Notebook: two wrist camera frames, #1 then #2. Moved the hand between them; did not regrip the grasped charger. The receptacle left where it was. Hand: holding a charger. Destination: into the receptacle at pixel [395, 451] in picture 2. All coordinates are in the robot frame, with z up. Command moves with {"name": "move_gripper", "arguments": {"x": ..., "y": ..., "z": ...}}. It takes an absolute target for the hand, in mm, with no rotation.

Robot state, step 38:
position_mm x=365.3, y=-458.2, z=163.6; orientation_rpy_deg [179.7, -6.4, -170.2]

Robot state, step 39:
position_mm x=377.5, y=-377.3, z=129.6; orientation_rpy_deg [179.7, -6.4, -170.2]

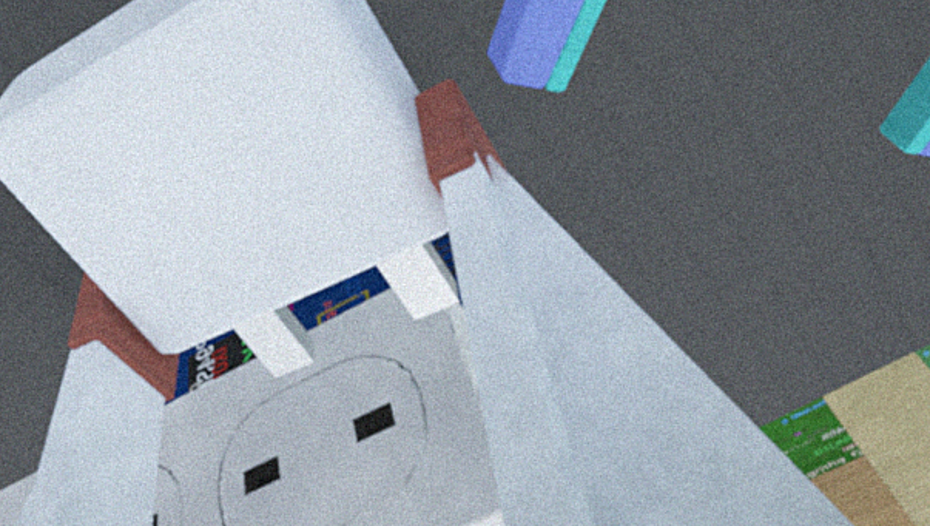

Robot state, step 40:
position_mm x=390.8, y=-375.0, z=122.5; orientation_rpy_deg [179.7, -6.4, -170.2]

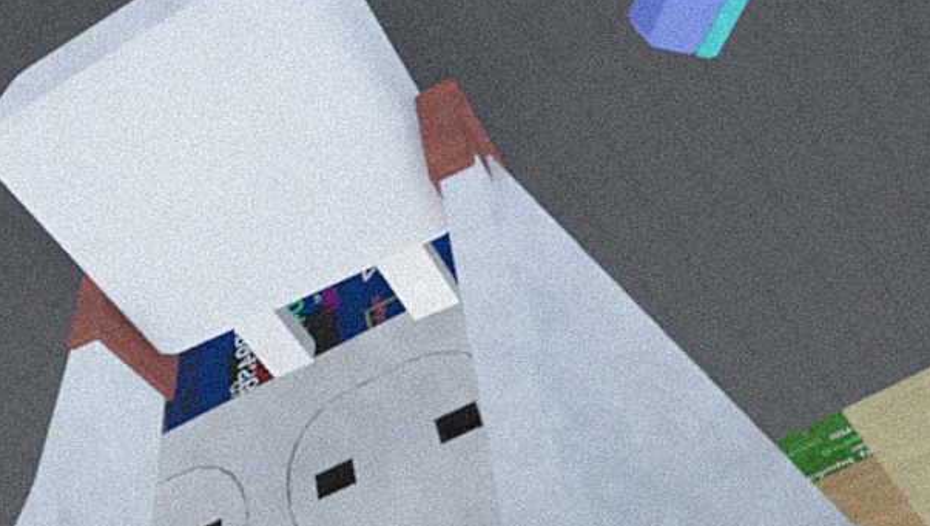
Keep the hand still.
{"name": "move_gripper", "arguments": {"x": 390.8, "y": -375.0, "z": 122.5}}
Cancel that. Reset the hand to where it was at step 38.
{"name": "move_gripper", "arguments": {"x": 365.3, "y": -458.2, "z": 163.6}}
